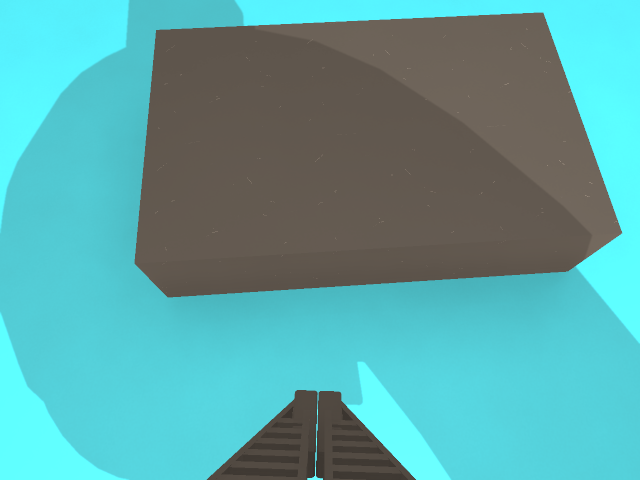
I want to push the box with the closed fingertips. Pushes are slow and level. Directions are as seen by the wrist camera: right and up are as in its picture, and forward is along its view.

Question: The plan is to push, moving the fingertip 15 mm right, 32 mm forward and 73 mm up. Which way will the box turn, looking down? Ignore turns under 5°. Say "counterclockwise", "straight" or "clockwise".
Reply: straight

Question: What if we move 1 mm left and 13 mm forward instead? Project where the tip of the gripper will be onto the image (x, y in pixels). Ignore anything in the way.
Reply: (314, 387)

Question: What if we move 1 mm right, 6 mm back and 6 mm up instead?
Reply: (321, 388)
